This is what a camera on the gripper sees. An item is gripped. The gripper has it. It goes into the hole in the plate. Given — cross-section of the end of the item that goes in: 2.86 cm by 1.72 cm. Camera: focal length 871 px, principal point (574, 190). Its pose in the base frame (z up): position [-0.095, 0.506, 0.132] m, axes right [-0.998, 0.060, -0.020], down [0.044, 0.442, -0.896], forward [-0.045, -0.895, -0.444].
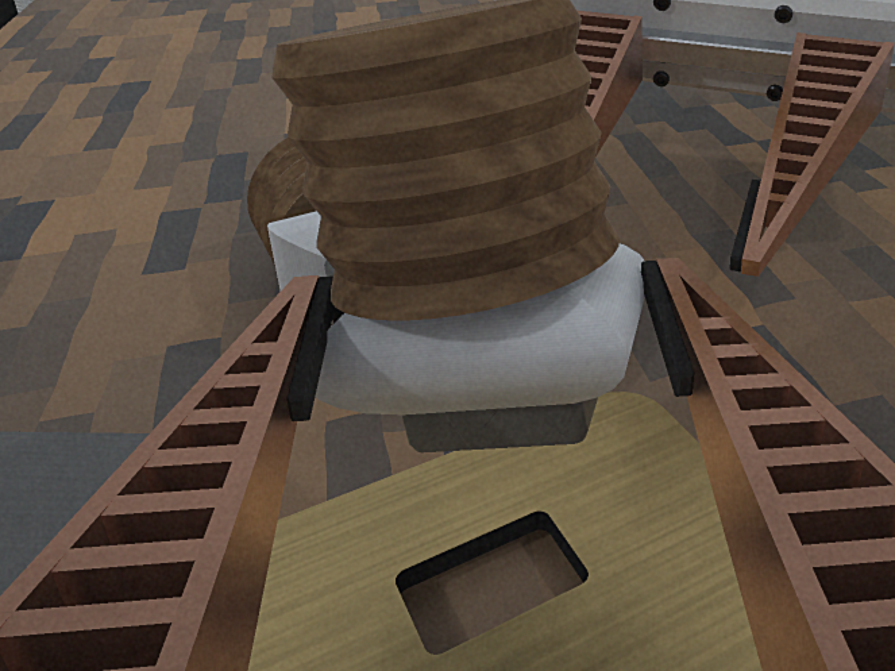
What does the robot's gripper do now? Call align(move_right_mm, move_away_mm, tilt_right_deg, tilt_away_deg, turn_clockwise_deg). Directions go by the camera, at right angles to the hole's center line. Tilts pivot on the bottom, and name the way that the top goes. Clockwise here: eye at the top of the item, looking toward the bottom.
align(-4.9, -3.1, 7, -13, -39)

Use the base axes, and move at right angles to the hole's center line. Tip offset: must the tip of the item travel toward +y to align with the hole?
Yes

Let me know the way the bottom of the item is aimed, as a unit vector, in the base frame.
[-0.14, 0.21, -0.97]

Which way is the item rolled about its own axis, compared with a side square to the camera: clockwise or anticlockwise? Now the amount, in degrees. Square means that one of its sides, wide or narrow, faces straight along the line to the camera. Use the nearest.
21° clockwise

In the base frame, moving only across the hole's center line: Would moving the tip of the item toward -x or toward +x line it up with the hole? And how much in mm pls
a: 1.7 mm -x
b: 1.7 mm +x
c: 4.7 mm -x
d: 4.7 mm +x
d

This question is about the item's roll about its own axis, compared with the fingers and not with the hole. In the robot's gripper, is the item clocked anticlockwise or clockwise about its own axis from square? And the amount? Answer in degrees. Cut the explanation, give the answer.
17° clockwise

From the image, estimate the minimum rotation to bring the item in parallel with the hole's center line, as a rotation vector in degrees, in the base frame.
[-12, -8, 0]
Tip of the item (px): (509, 419)
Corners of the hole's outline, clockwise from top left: (391, 575), (543, 507), (593, 578), (429, 659)
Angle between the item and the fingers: 105°
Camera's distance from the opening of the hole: 16.4 cm
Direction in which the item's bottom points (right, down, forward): [0.17, 0.95, 0.25]
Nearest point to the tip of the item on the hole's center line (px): (479, 436)
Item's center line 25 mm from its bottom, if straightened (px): (500, 287)
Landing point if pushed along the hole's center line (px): (519, 558)
